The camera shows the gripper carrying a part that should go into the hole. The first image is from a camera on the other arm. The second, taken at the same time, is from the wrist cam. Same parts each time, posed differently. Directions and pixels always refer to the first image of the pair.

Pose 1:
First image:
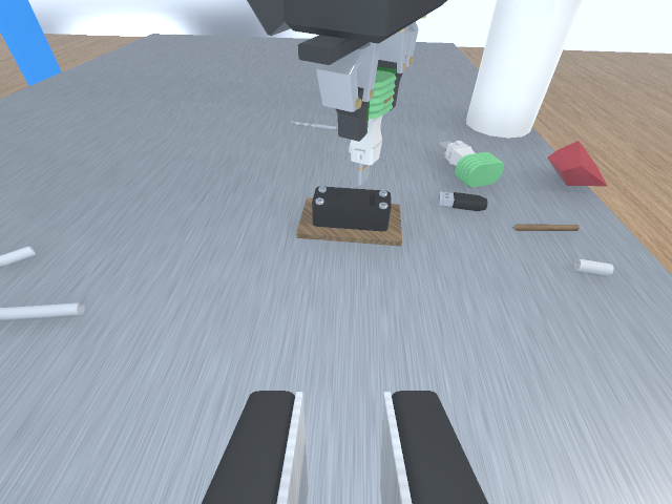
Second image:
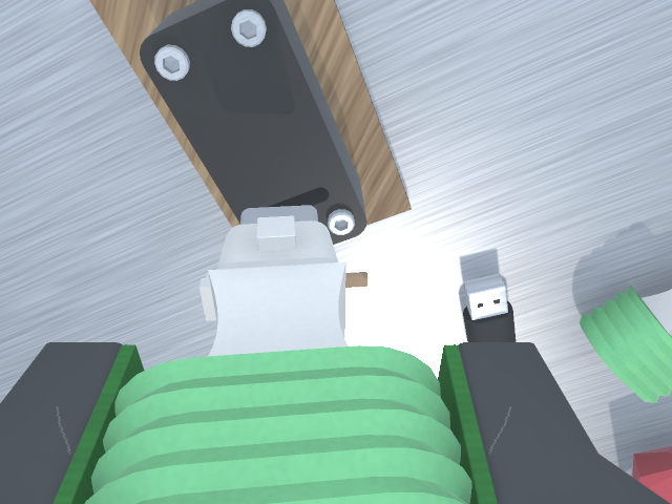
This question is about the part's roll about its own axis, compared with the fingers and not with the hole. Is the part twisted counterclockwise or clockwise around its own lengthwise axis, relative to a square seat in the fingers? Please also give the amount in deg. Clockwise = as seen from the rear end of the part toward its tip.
0°
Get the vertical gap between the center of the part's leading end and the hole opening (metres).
0.0143 m

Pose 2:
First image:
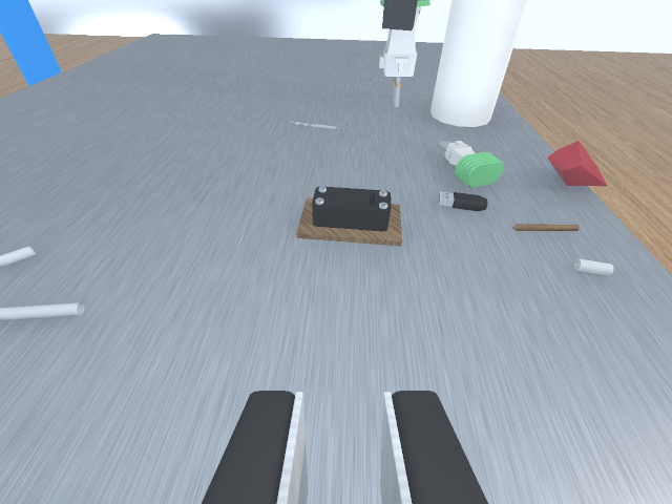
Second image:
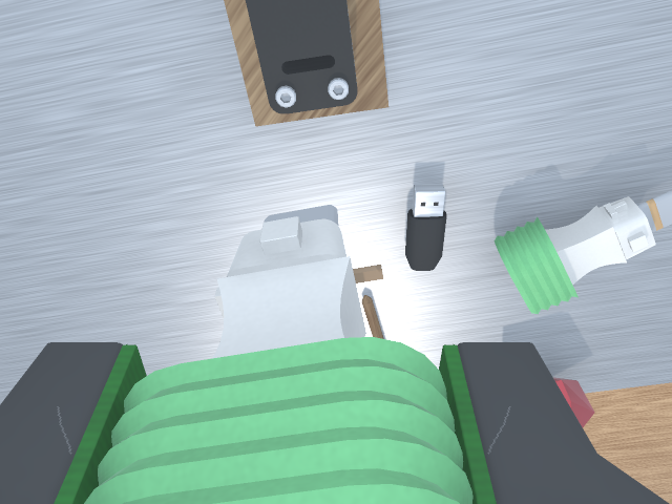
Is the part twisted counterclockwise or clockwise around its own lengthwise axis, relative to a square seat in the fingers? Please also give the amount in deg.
counterclockwise, 11°
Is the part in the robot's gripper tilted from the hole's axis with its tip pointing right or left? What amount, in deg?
right, 3°
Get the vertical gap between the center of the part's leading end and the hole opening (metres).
0.0674 m

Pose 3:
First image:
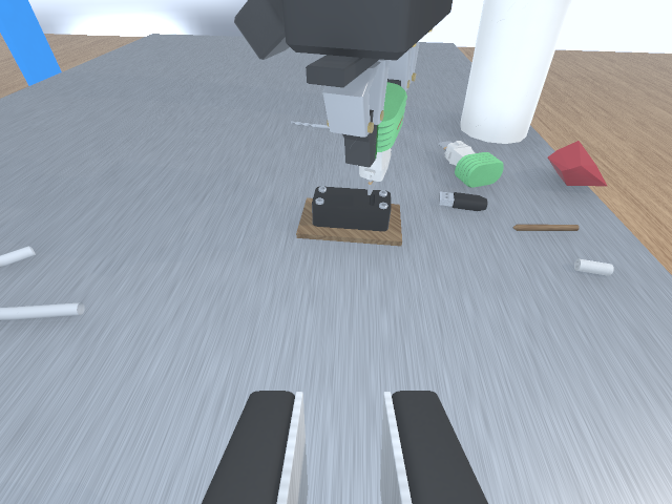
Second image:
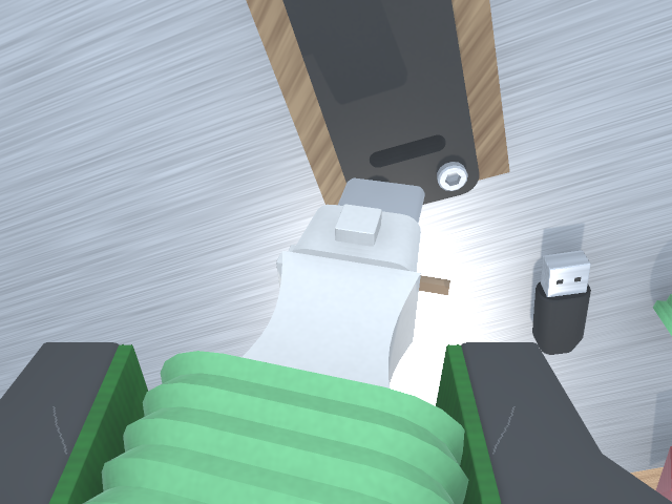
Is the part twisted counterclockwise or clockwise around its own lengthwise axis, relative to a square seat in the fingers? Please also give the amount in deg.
counterclockwise, 2°
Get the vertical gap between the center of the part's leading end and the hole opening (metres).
0.0124 m

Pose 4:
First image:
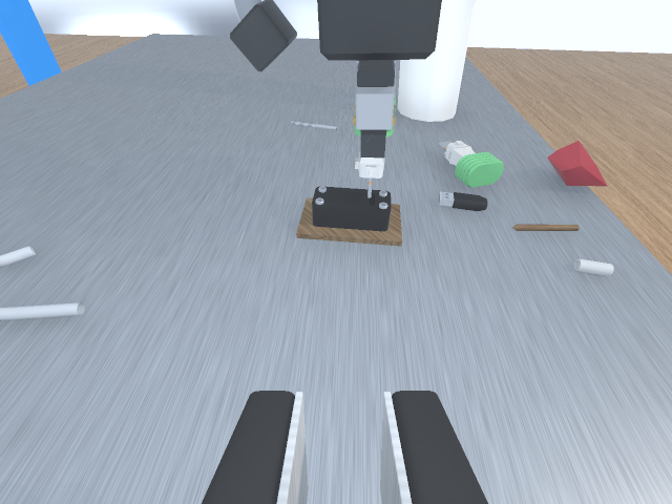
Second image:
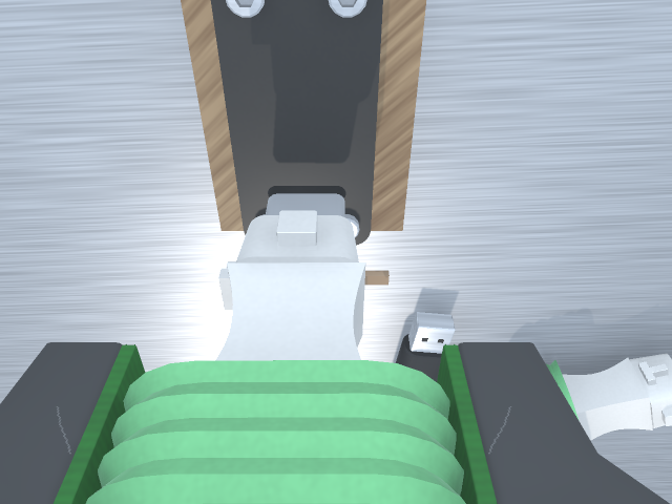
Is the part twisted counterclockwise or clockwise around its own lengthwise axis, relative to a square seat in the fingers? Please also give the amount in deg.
0°
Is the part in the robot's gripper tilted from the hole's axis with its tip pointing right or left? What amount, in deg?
right, 1°
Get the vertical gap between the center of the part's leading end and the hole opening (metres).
0.0054 m

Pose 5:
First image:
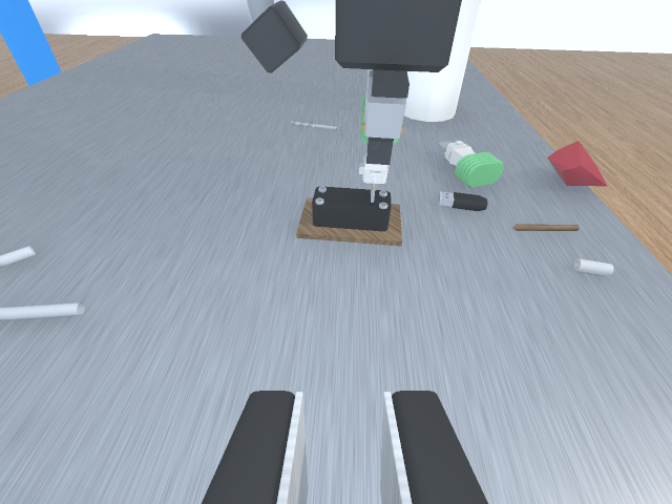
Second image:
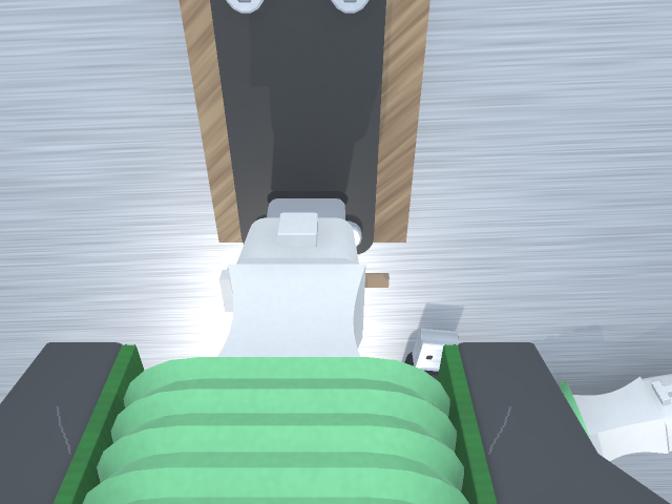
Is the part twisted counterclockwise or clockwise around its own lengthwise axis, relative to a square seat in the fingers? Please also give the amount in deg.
0°
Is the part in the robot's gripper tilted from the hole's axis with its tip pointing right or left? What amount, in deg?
0°
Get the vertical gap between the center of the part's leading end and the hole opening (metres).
0.0016 m
